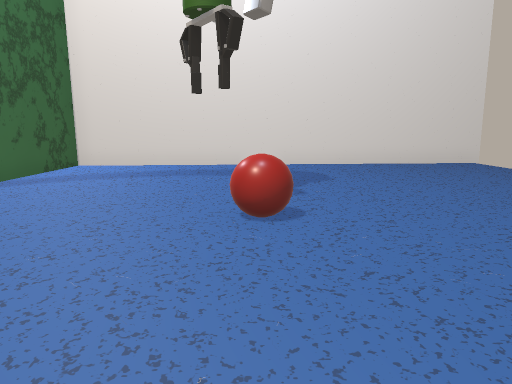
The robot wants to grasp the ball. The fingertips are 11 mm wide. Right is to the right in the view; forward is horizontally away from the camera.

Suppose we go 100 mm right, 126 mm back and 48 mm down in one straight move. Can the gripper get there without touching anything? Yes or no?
Yes
